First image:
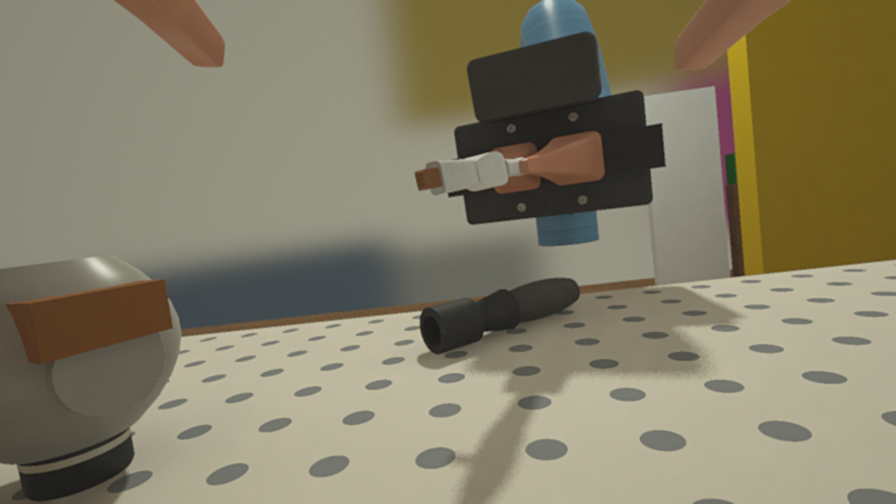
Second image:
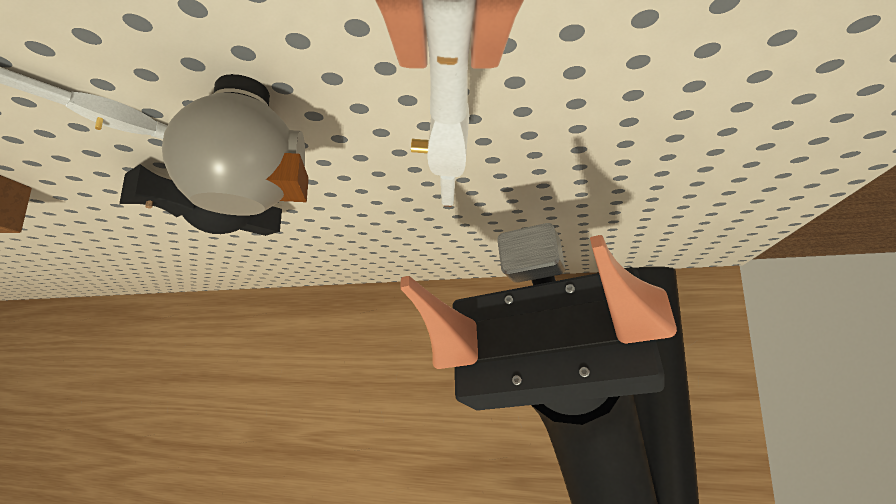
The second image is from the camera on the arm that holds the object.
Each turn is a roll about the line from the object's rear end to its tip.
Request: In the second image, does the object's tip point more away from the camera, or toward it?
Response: Away
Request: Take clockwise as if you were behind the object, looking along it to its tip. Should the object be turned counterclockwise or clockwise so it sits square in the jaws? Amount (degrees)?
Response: Counterclockwise, 4°
